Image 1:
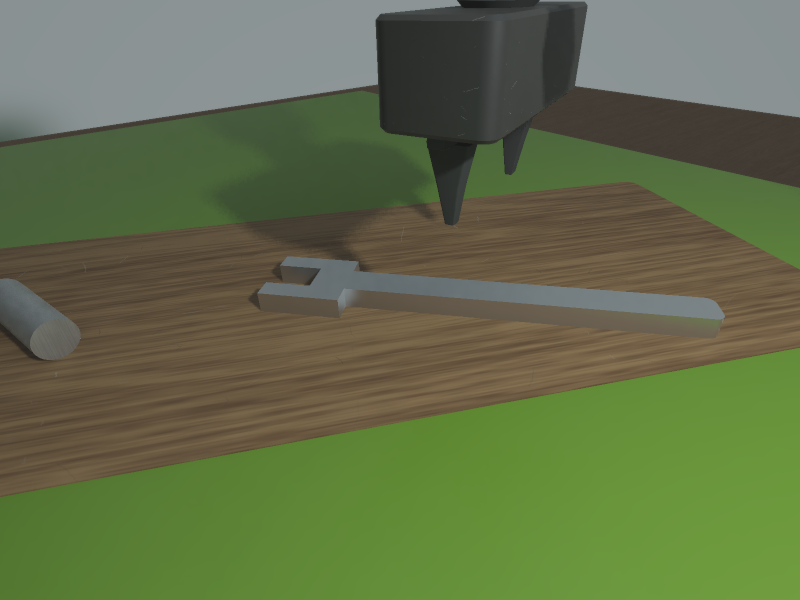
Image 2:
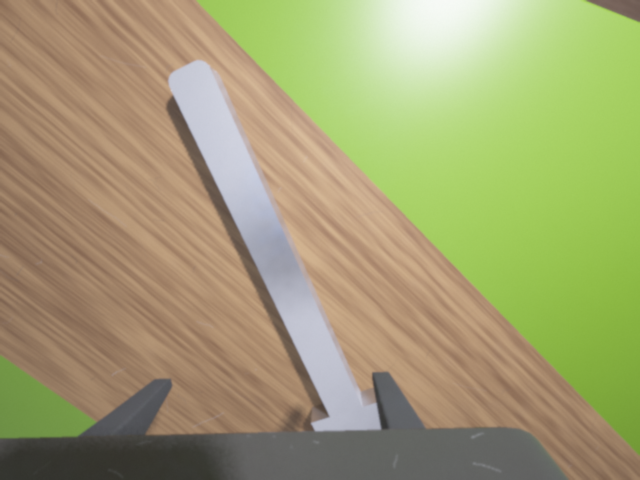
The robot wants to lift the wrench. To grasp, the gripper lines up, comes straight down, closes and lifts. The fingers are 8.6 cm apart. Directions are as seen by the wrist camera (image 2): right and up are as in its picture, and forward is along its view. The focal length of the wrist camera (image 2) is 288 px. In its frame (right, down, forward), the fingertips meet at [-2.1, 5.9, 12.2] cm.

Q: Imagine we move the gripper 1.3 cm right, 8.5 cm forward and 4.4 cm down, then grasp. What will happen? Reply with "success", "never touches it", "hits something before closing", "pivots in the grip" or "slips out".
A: pivots in the grip

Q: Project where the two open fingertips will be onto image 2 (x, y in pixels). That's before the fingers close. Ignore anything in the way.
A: [250, 385] and [368, 381]

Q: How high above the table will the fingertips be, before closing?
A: 0.6 cm

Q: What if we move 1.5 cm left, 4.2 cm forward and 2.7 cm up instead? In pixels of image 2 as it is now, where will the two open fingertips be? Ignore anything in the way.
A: [183, 299] and [332, 293]

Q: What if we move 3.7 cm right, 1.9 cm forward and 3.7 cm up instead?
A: [266, 290] and [441, 282]
